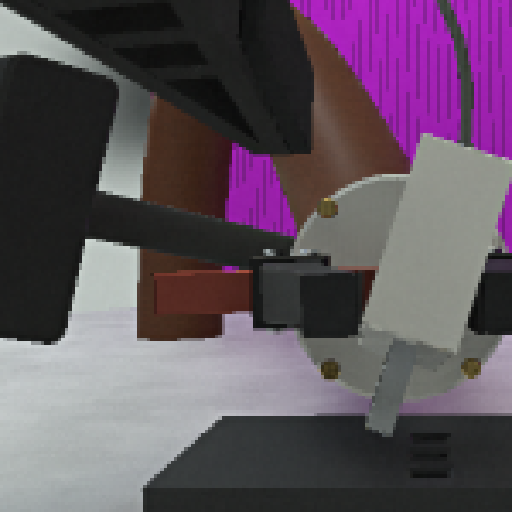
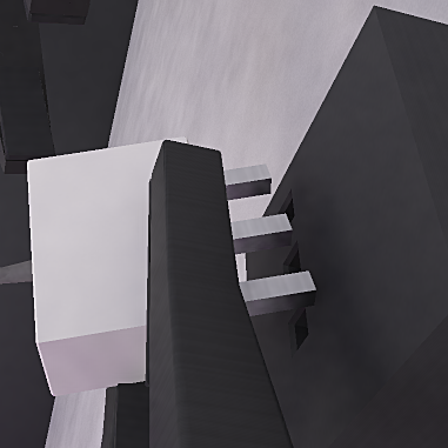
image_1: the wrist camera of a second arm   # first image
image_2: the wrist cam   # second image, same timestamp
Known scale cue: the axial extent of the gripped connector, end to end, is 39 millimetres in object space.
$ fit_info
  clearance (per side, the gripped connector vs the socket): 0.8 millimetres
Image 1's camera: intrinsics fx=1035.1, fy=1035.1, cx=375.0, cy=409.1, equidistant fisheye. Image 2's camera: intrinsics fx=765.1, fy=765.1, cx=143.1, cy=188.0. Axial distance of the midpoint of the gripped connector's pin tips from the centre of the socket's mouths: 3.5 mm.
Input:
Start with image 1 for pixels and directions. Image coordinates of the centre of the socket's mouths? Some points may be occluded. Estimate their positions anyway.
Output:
(429, 453)
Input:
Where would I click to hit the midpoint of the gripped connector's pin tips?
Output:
(376, 431)
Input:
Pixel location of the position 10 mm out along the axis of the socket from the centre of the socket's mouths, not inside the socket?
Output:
(429, 386)
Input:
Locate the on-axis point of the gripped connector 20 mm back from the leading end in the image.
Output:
(417, 301)
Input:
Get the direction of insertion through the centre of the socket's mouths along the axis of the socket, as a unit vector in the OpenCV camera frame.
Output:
[0.02, 0.99, 0.16]
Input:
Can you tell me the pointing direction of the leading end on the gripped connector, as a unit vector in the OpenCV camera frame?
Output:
[-0.30, 0.95, -0.03]
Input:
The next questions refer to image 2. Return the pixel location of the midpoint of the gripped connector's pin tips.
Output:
(288, 229)
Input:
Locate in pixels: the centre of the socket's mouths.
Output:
(291, 267)
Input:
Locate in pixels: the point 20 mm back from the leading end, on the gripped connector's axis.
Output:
(162, 249)
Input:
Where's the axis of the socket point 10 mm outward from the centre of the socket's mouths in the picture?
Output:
(233, 255)
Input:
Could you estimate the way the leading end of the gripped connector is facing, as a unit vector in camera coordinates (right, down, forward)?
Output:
[0.99, -0.15, 0.05]
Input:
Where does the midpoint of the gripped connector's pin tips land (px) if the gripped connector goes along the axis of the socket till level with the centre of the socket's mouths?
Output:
(309, 234)
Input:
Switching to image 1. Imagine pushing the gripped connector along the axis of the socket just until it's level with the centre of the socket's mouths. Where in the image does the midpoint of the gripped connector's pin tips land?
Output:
(376, 455)
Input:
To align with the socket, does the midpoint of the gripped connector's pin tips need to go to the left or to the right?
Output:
Right
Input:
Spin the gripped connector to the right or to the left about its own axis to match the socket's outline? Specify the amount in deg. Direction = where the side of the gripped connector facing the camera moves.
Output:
3° left
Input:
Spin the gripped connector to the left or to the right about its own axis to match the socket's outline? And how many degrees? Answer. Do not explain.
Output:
3° left
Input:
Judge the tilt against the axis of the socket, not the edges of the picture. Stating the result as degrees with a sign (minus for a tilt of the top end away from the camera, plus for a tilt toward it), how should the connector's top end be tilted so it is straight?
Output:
+12°
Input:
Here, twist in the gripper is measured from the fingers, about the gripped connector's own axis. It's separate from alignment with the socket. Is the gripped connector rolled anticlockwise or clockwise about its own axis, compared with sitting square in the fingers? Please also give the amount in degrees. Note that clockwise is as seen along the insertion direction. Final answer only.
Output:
1° anticlockwise
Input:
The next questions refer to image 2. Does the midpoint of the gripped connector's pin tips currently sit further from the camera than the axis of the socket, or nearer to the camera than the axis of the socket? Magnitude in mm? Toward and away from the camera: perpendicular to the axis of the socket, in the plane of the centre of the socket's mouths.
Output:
5.2 mm nearer
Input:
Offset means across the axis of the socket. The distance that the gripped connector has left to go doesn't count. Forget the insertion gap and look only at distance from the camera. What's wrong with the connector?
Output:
Too close to the camera.
